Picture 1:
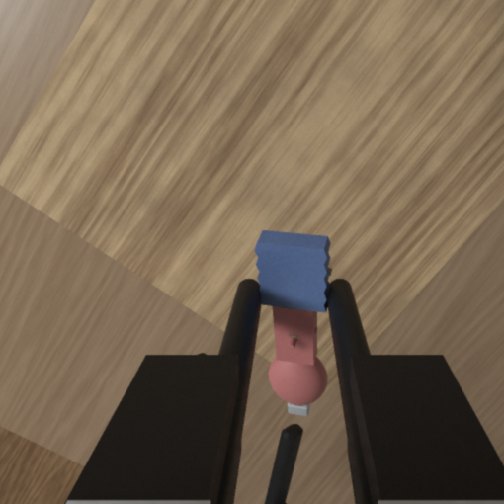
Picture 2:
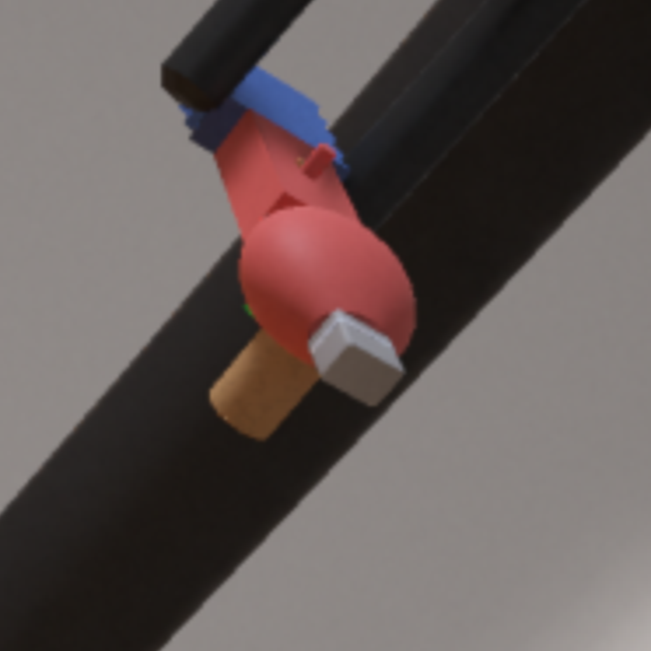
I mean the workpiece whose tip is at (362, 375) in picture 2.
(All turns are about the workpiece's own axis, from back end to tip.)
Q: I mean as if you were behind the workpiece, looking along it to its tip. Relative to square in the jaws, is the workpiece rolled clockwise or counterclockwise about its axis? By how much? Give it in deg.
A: 12 degrees clockwise
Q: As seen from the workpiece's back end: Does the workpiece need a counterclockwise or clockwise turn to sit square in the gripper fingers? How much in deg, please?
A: 12 degrees counterclockwise
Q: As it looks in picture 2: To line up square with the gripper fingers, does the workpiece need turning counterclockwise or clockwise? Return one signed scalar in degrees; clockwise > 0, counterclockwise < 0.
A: 12
